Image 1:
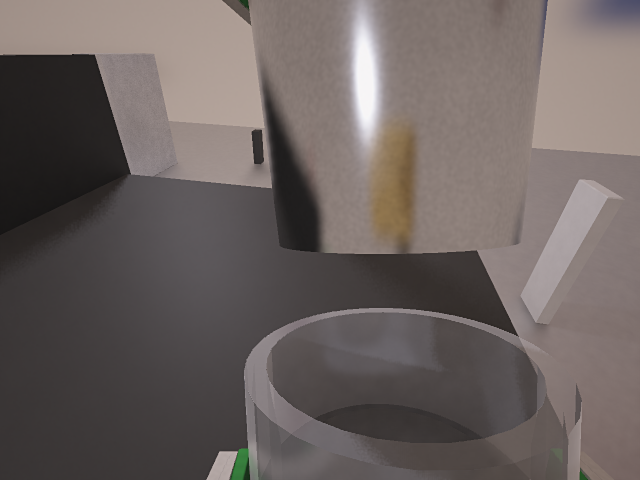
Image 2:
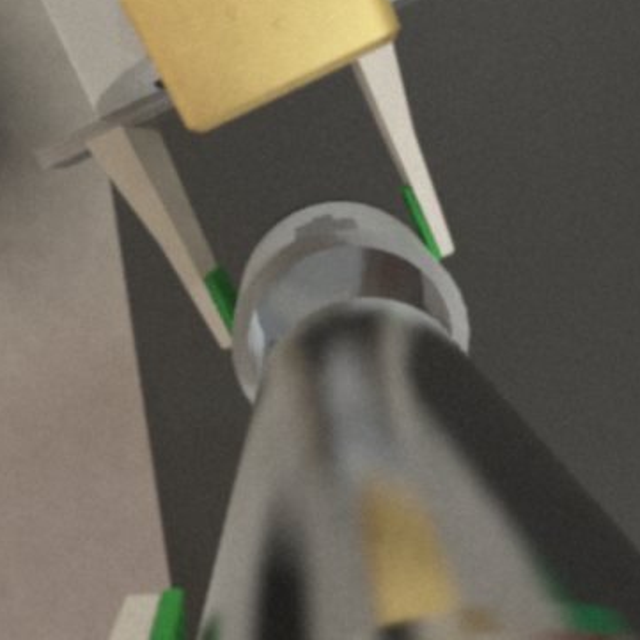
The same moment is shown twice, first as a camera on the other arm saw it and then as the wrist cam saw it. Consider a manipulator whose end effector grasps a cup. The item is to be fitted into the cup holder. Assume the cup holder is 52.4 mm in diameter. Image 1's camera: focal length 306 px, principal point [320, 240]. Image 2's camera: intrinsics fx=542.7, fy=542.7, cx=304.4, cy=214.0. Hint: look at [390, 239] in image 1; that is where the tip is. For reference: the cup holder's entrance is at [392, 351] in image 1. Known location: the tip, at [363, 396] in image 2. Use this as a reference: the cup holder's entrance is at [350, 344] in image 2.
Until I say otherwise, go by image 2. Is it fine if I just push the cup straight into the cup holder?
Yes. It's lined up and straight, so slide it straight in.
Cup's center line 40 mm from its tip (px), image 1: [386, 34]
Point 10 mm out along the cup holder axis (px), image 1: [391, 304]
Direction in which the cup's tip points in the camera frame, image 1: [0.04, 1.00, 0.08]
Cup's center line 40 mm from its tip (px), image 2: [403, 556]
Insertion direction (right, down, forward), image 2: [-0.04, -0.24, 0.97]
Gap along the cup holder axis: 24 mm
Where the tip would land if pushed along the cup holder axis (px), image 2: [350, 344]
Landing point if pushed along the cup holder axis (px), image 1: [392, 351]

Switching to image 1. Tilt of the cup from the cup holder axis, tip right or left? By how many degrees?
0°
